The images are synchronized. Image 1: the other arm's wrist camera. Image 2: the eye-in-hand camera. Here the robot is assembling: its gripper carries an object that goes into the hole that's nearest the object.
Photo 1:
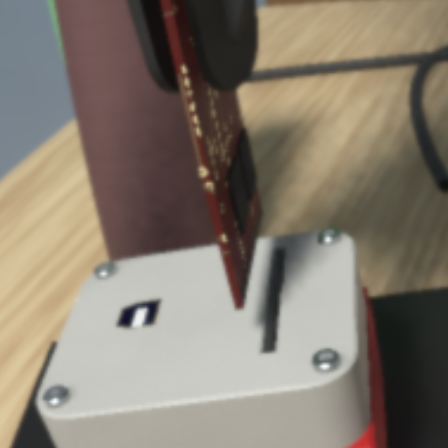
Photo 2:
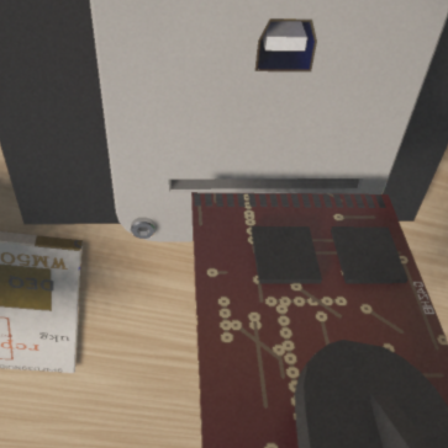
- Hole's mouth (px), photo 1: [274, 294]
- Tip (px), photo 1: [250, 258]
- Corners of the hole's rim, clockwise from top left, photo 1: [274, 248], [285, 246], [275, 350], [261, 352]
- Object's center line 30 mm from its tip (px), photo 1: [218, 121]
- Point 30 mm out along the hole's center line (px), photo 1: [243, 160]
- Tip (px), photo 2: [290, 195]
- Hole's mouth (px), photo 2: [265, 185]
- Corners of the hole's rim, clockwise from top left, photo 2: [170, 180], [360, 179], [357, 189], [171, 190]
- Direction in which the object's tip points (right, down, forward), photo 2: [-0.04, -0.75, 0.67]
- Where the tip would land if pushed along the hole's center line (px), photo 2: [284, 170]
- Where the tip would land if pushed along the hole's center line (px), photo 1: [257, 288]
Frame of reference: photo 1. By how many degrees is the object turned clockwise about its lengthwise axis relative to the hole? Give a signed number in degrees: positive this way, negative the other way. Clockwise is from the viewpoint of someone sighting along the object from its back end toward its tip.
1
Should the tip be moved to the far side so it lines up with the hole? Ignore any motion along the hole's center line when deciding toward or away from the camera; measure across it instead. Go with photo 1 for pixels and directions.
No
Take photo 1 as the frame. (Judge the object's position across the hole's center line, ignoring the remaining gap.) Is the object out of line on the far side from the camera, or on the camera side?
On the far side from the camera, 3.9 mm.
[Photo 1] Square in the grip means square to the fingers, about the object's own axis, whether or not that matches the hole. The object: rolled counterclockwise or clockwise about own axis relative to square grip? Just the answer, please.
Counterclockwise
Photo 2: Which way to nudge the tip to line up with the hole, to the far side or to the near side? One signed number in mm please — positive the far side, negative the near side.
2.6
